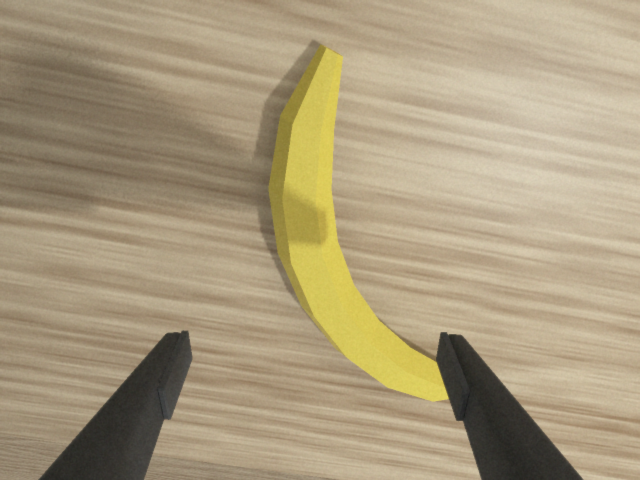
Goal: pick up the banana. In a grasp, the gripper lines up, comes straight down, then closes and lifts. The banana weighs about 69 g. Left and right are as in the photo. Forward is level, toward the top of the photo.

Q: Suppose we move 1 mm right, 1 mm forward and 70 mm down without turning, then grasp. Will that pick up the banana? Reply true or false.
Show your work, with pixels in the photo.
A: Open fingertips: (231, 235) and (401, 236)
Their height above the table: 9 mm
Way in: clear.
The fingers overlap it by 15 mm from their tips.
Width at the pads: 28 mm
Once gripped, the pads press on it about 10° from head-on.
Weight: about 69 g
Center of mass: (349, 285), 29 mm horizontally from the middle of where it's gripped
The pads can hold that.
Answer: true
